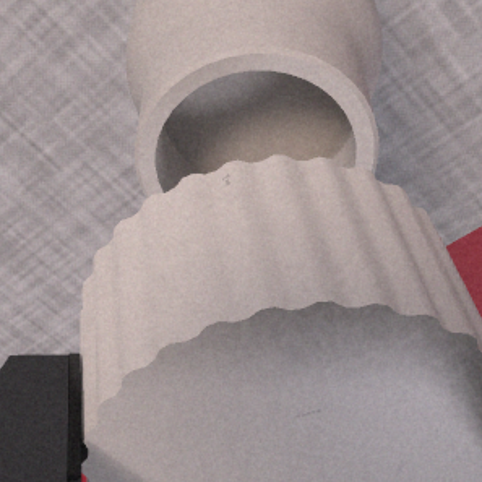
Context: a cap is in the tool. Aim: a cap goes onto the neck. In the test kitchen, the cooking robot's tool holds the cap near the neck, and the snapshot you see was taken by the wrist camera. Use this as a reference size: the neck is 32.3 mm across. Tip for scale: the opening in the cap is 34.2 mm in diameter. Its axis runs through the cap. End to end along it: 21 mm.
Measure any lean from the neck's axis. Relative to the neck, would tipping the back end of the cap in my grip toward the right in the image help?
No
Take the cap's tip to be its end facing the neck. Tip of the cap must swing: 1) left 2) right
2
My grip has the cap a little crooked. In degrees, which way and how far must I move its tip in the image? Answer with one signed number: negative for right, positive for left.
-8°
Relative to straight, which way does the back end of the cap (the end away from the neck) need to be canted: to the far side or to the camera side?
Camera side
